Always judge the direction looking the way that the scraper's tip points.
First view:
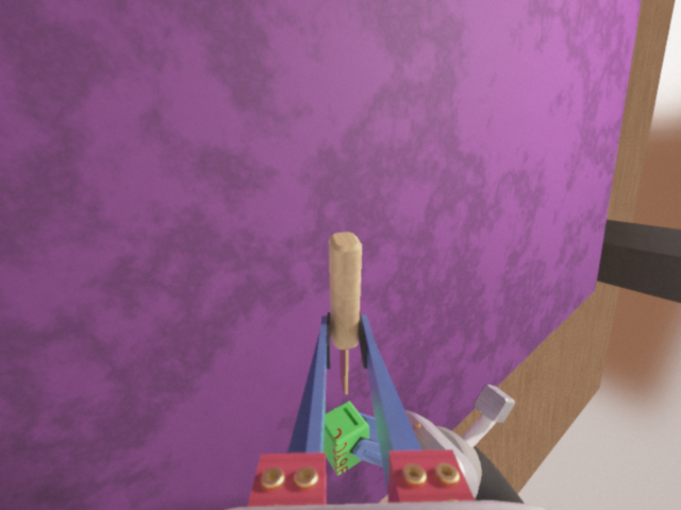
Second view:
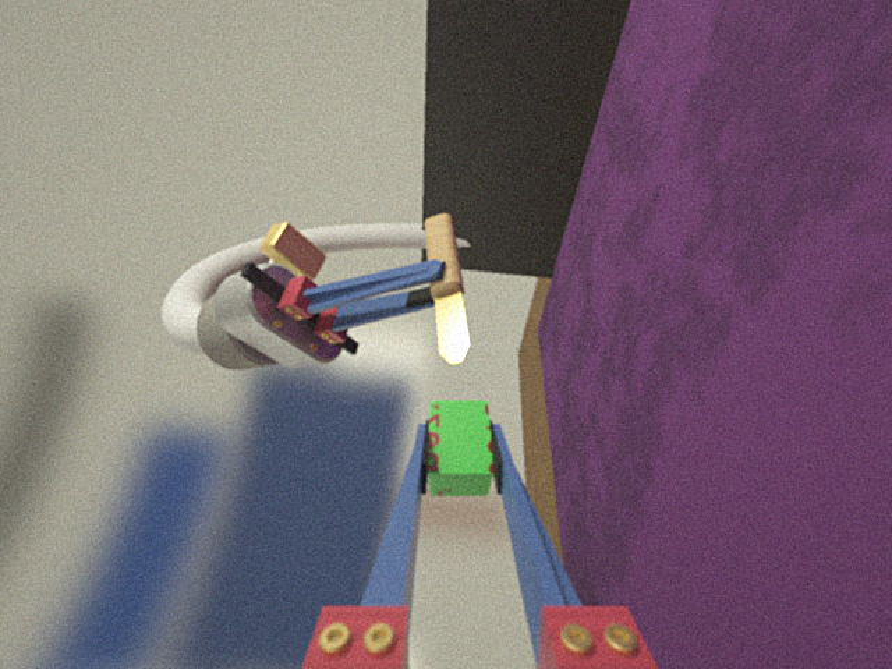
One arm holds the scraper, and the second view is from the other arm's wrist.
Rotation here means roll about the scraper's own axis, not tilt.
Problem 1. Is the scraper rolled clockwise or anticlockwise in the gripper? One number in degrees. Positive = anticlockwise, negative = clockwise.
12
